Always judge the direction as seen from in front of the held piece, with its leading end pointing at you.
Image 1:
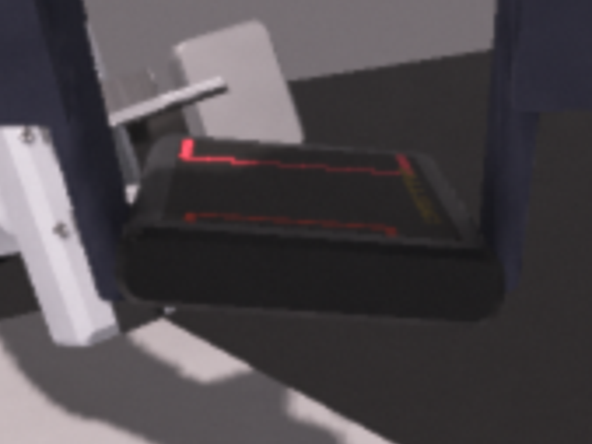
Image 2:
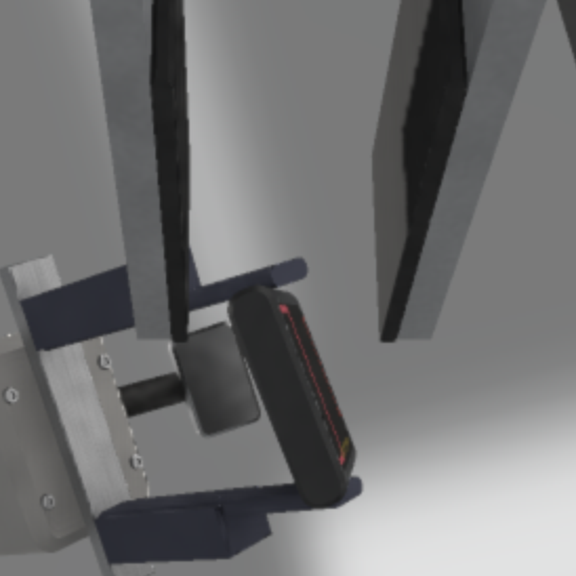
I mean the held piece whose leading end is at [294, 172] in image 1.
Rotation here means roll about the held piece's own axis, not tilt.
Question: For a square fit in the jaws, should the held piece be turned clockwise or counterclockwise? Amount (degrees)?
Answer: clockwise, 7°
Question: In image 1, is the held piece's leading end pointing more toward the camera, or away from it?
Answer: away
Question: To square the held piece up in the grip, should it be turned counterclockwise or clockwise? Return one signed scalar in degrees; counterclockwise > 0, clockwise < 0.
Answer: -7
